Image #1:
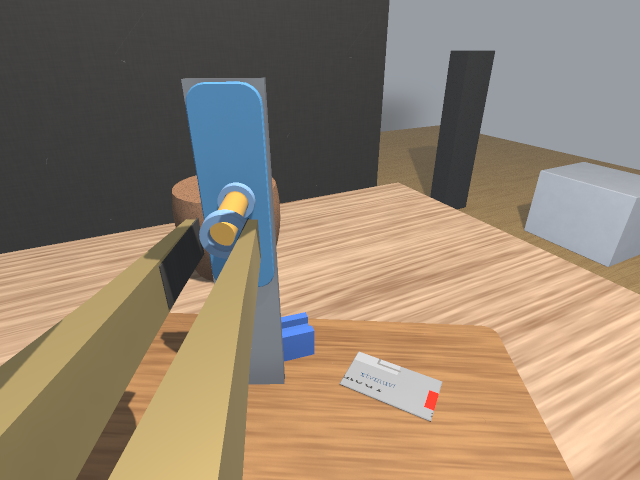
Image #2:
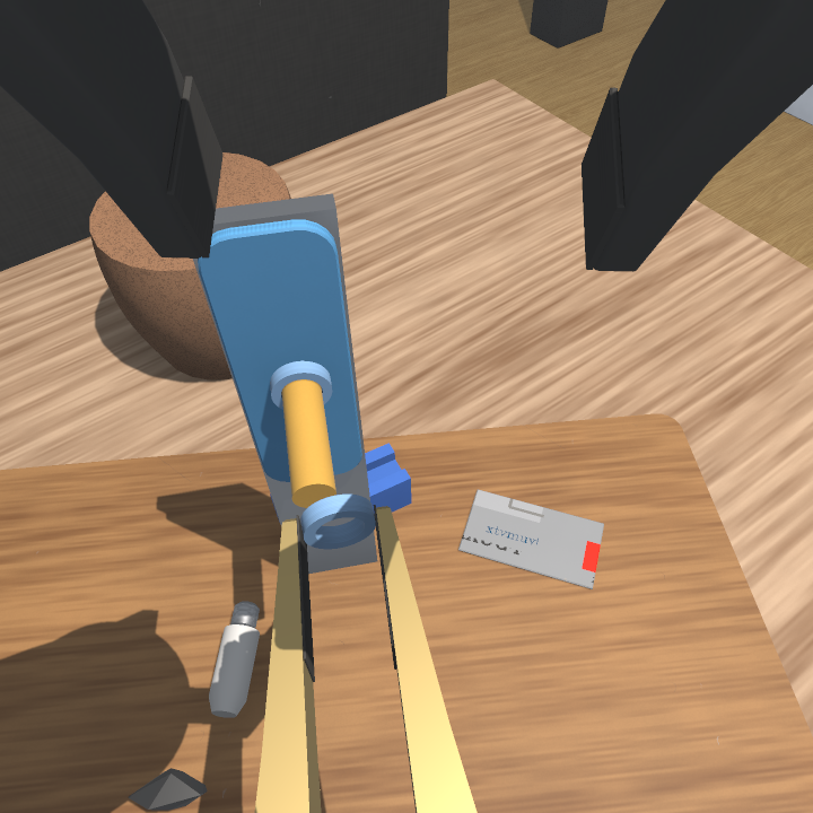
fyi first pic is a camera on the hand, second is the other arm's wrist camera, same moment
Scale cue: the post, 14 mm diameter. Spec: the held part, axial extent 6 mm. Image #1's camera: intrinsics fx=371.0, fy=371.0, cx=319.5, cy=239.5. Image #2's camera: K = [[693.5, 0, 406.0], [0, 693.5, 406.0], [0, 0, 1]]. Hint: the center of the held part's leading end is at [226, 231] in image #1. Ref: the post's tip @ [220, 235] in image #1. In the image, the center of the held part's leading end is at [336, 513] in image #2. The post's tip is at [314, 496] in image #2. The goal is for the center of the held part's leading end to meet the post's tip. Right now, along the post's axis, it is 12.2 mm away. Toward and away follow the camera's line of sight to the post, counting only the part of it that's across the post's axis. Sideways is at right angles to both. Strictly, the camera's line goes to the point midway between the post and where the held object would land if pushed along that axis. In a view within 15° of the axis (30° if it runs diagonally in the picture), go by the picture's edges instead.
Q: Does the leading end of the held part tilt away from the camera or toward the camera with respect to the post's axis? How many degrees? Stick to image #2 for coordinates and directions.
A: Toward, 1°

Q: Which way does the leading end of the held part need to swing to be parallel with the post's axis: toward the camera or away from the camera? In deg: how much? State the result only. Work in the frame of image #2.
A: Away, 1°

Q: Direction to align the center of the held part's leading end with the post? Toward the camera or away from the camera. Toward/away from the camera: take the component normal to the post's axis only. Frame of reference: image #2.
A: Away

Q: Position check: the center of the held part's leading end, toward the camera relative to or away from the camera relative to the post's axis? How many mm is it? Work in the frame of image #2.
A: Toward, 8.3 mm

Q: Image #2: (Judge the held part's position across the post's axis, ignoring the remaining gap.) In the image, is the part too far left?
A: No
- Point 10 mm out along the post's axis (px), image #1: [215, 245]
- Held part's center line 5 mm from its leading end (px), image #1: [224, 236]
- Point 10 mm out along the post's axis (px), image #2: [317, 524]
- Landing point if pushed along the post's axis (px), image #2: [331, 479]
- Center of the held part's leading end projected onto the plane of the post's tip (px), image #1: [231, 220]

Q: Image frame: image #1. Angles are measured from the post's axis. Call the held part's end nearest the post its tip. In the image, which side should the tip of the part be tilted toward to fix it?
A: Right

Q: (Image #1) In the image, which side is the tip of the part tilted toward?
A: Left

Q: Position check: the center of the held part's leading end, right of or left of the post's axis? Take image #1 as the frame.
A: Right

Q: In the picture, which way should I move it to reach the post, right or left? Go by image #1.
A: left
